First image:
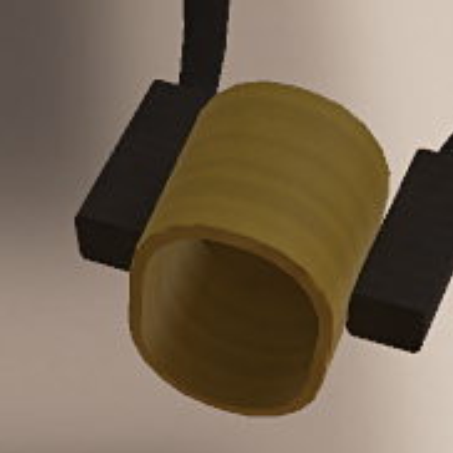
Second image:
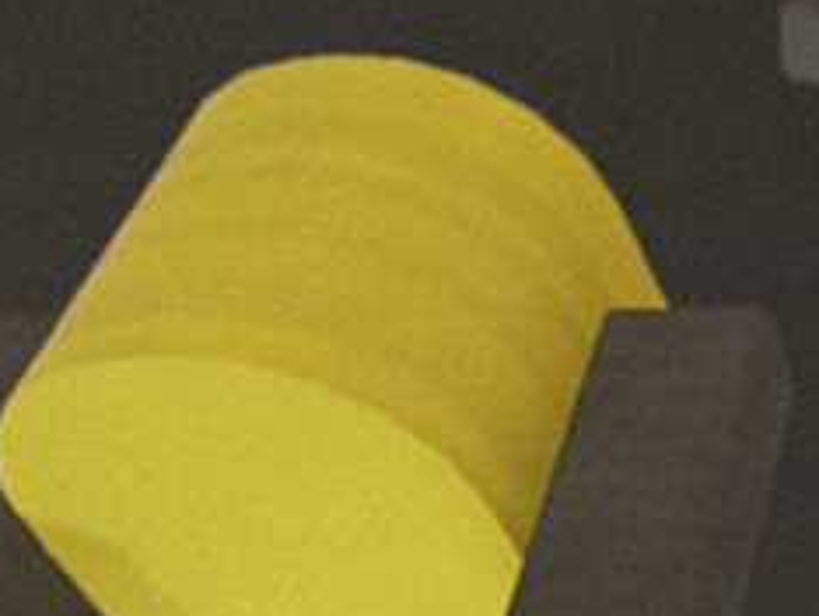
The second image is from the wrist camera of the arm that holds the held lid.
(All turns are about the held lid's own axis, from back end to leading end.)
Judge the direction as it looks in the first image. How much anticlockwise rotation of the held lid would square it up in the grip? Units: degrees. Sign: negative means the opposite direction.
7
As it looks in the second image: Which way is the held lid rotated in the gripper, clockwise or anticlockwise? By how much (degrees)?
7 degrees anticlockwise
